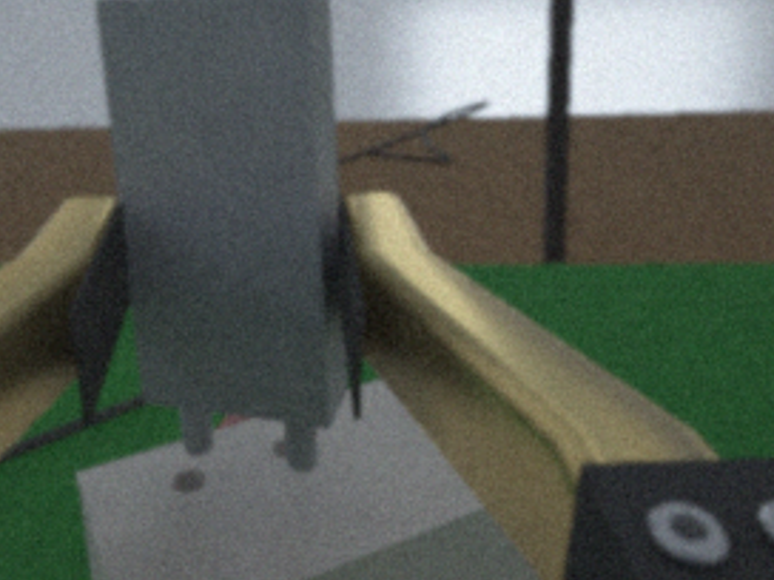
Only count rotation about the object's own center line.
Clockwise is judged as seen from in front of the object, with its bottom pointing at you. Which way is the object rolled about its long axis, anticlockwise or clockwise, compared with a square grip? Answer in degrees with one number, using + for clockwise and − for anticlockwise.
-19
